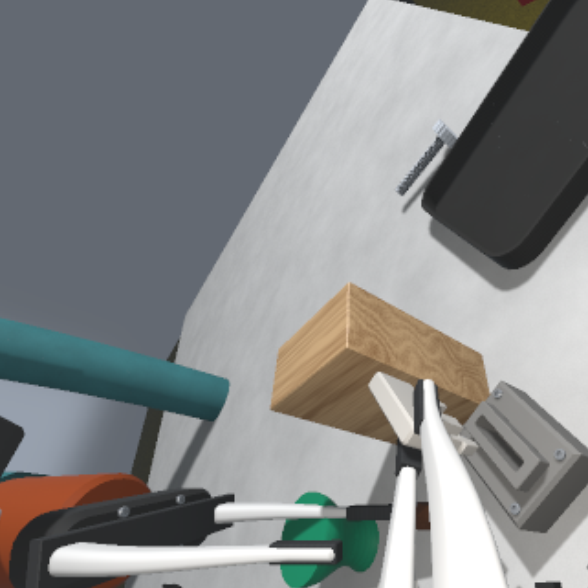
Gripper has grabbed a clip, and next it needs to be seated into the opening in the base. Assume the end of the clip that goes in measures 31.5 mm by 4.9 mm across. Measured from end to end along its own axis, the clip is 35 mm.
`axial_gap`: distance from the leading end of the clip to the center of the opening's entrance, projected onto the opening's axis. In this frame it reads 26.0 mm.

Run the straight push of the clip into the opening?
Yes. It's lined up and straight, so push it straight in.

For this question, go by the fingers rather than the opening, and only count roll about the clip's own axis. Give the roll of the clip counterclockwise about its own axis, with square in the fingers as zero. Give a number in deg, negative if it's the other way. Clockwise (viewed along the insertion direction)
0

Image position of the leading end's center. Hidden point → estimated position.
x=456, y=428

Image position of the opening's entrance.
x=497, y=441

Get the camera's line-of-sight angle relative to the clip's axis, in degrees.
45

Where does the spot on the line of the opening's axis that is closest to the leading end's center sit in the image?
x=457, y=427

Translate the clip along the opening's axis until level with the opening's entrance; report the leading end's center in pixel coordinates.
x=496, y=442
